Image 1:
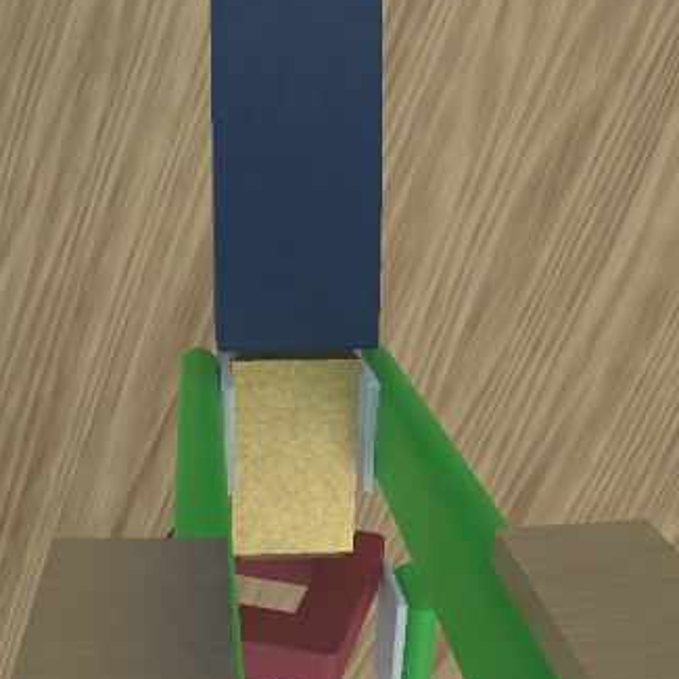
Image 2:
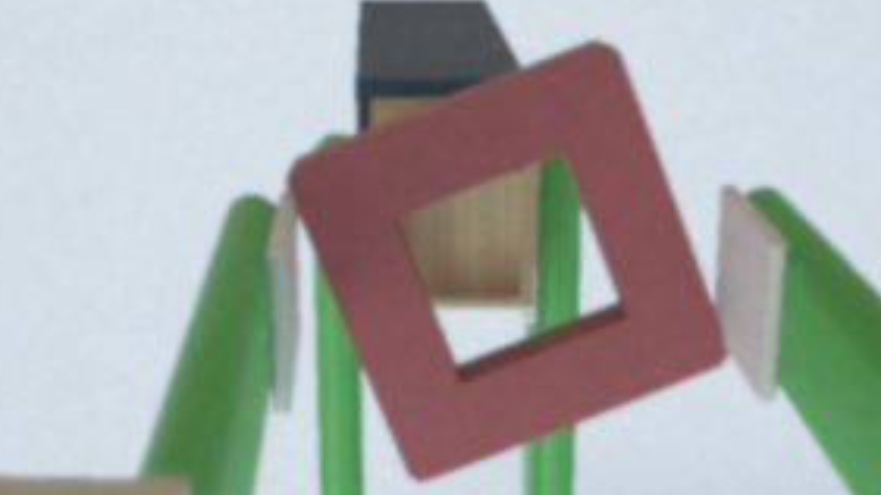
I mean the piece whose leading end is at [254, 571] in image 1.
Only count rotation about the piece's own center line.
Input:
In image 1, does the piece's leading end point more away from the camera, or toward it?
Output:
toward

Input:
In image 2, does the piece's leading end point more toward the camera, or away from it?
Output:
away

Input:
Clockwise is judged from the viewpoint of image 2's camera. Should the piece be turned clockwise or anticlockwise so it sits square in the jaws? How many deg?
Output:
21° clockwise

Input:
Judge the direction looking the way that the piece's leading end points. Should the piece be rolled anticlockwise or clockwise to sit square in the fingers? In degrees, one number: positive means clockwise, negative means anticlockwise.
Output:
21
